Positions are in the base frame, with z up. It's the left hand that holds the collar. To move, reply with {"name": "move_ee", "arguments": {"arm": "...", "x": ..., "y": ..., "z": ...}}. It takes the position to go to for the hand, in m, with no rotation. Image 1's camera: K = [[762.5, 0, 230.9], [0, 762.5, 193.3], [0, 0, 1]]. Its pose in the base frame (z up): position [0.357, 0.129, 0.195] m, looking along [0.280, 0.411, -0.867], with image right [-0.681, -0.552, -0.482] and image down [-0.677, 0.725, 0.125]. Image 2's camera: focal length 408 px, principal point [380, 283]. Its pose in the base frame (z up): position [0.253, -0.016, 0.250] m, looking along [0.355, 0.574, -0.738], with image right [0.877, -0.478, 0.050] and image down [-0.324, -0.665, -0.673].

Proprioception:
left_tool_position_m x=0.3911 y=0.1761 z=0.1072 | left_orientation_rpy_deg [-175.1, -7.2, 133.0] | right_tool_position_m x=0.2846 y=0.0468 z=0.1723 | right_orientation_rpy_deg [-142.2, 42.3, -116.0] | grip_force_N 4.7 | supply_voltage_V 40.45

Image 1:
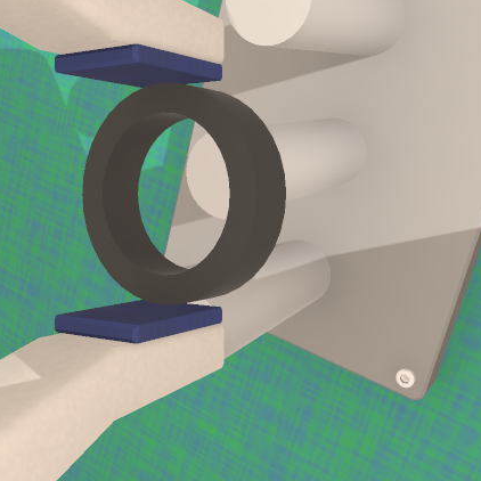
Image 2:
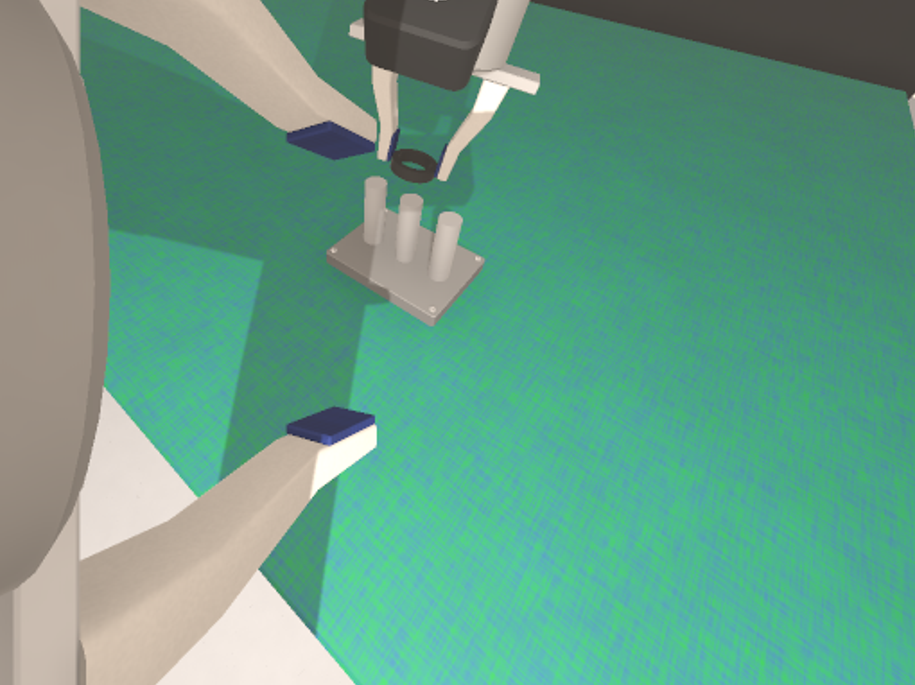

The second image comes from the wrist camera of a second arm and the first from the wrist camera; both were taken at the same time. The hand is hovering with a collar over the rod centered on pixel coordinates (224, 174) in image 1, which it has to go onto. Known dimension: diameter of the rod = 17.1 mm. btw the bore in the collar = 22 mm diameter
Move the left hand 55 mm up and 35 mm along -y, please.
{"name": "move_ee", "arguments": {"arm": "left", "x": 0.3911, "y": 0.1411, "z": 0.1622}}
